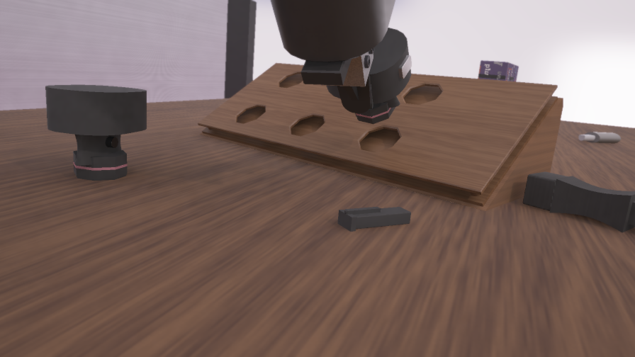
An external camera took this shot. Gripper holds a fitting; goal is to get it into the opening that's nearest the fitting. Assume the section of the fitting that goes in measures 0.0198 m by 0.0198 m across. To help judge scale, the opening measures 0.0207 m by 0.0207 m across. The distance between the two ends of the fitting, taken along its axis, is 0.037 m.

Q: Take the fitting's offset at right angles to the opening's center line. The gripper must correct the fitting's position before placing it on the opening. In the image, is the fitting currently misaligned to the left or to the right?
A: To the right
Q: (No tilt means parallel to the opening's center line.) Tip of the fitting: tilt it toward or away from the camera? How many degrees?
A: Toward, 13°
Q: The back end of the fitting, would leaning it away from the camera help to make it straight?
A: Yes
